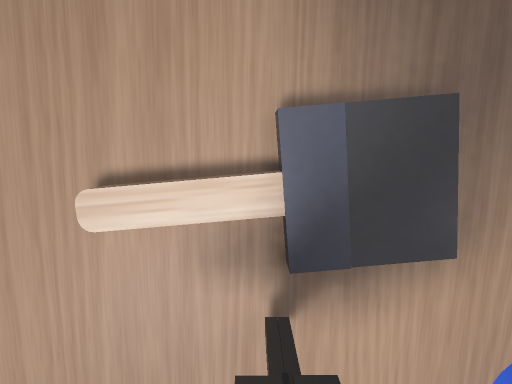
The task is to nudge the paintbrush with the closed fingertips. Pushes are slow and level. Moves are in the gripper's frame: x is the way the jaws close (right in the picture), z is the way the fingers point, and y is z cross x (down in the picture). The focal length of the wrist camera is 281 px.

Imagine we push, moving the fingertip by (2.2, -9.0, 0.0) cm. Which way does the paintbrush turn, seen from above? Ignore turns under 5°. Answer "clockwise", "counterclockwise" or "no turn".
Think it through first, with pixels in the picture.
The push goes from (276, 326) to (331, 122).
In the picture, it goes mostly up.
The center of mass is at (308, 189).
The push's line passes through the center of mass.
Pushing up, through the center of mass, slides it with almost no turn.
Answer: no turn
